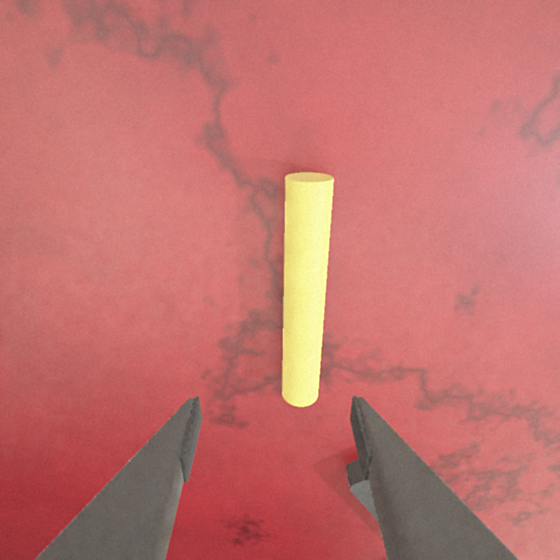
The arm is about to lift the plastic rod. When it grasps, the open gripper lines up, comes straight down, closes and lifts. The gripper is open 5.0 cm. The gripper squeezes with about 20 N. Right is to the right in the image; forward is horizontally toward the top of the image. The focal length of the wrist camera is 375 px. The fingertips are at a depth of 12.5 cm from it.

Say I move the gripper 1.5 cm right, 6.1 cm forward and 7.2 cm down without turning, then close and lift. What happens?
It's held firmly, and lifts cleanly.

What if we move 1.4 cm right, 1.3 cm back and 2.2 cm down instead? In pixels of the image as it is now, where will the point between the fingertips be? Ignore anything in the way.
(310, 389)

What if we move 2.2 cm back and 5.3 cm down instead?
(276, 358)

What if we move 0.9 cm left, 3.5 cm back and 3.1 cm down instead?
(255, 412)

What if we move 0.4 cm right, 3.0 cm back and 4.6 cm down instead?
(285, 380)

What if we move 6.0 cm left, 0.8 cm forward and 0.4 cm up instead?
(85, 400)

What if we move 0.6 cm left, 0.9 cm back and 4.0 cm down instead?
(261, 354)

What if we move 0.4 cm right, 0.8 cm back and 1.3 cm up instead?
(288, 456)

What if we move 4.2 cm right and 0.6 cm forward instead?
(405, 393)
